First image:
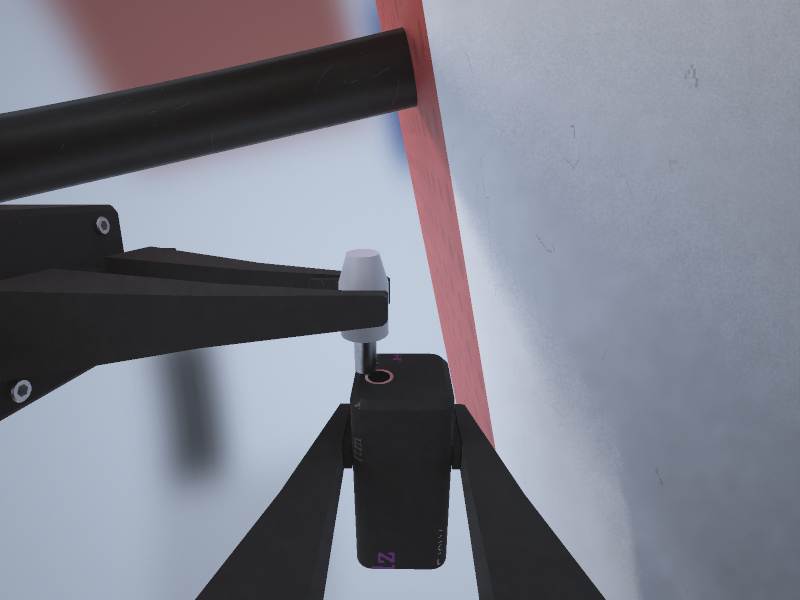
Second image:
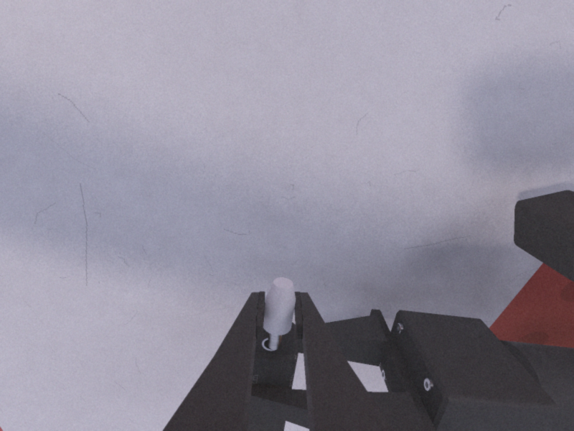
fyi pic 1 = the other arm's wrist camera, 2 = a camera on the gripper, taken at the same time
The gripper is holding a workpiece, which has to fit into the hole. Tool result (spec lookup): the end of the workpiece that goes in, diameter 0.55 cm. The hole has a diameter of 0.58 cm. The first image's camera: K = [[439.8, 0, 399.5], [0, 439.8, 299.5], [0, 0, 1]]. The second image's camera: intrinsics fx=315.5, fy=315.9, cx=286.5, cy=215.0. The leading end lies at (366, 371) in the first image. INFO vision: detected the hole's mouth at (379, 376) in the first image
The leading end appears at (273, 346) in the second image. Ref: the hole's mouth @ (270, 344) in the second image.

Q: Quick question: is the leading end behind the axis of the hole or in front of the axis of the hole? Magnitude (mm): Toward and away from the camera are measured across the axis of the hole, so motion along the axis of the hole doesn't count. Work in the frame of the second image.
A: 3.1 mm in front
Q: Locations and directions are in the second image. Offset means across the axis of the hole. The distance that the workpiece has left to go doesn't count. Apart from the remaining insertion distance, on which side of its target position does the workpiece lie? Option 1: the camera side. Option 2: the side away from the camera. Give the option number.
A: 1
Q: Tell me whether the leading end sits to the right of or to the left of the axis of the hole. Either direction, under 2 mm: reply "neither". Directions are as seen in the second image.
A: neither
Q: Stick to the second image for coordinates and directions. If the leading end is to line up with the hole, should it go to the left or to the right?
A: left
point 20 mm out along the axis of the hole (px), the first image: (377, 304)
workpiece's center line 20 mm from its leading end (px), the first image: (363, 297)
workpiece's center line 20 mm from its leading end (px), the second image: (279, 306)
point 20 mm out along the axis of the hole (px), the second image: (276, 305)
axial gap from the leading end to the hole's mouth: 2.2 mm
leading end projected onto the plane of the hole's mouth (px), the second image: (273, 350)
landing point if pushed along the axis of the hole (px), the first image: (366, 379)
